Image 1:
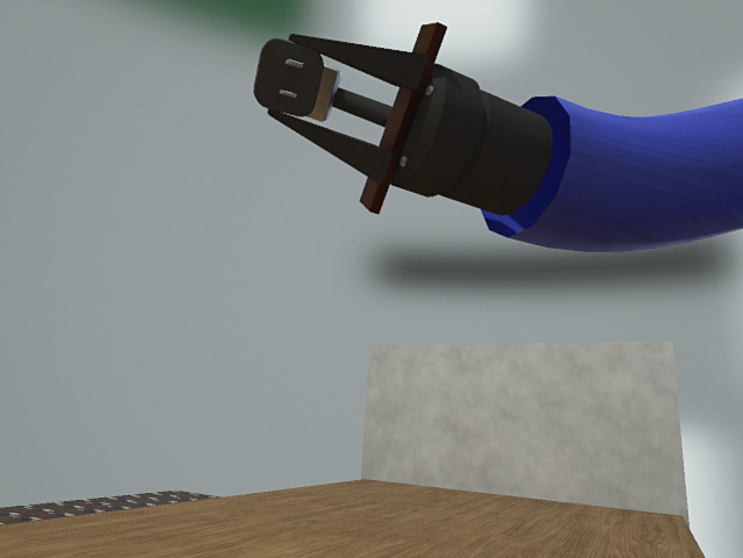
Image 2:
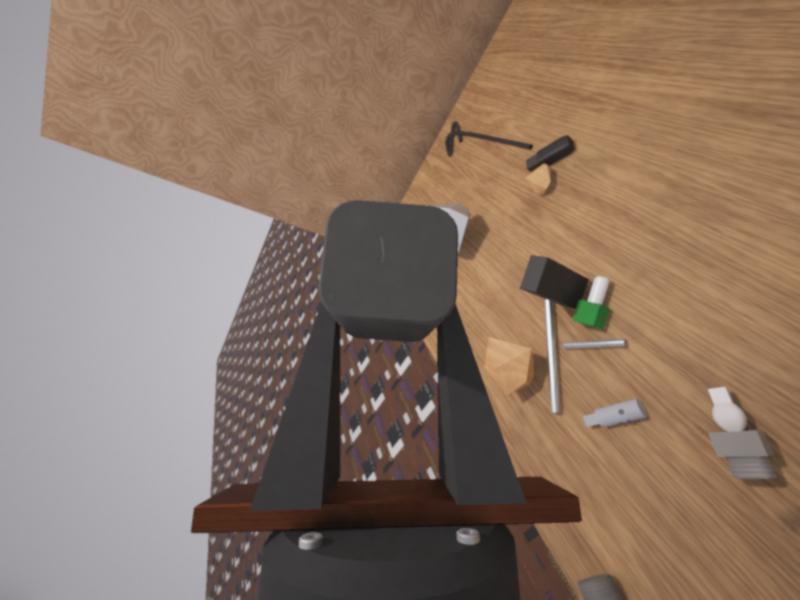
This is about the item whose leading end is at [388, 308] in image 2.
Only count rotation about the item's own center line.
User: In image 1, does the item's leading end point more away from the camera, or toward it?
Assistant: toward

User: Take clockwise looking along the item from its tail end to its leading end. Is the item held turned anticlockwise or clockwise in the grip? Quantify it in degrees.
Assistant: clockwise, 4°
